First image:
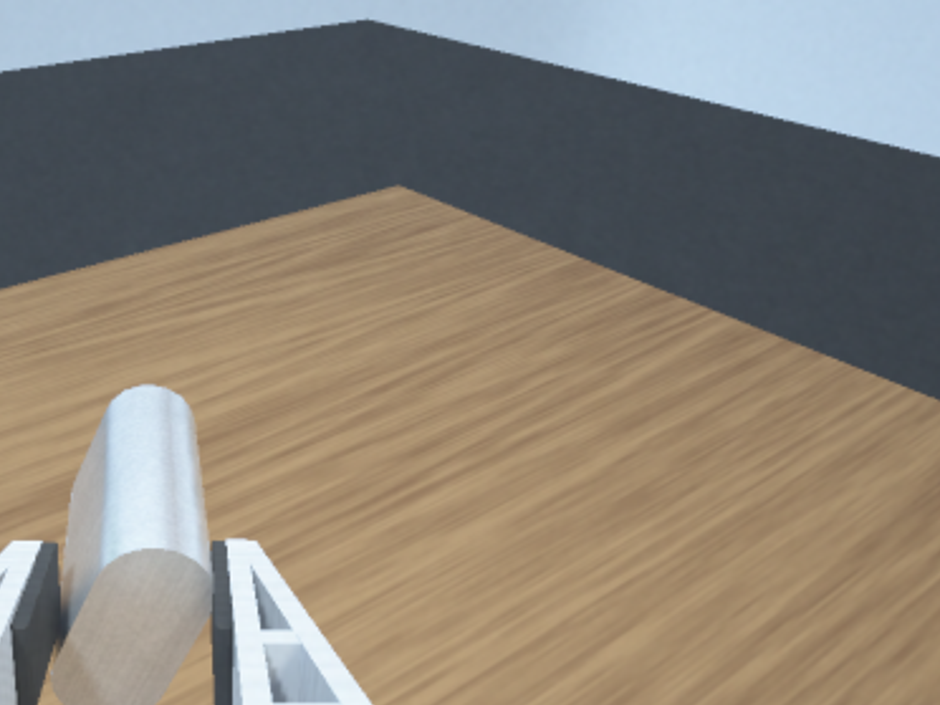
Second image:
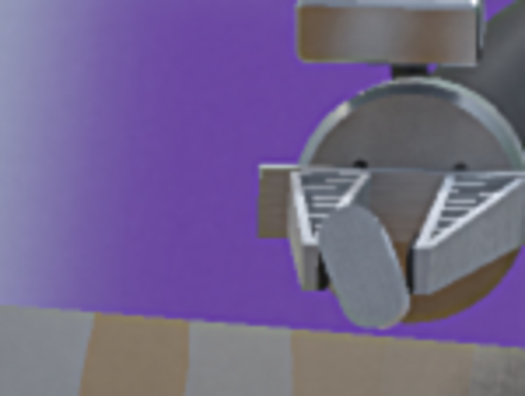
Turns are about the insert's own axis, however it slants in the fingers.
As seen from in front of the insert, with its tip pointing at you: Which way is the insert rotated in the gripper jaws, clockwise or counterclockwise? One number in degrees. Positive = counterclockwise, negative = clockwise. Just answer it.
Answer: 25
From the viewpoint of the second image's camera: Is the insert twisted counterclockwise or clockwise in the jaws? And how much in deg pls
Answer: counterclockwise, 25°
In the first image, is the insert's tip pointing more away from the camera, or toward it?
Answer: away
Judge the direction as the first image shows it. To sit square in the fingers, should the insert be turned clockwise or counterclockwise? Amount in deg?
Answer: counterclockwise, 25°
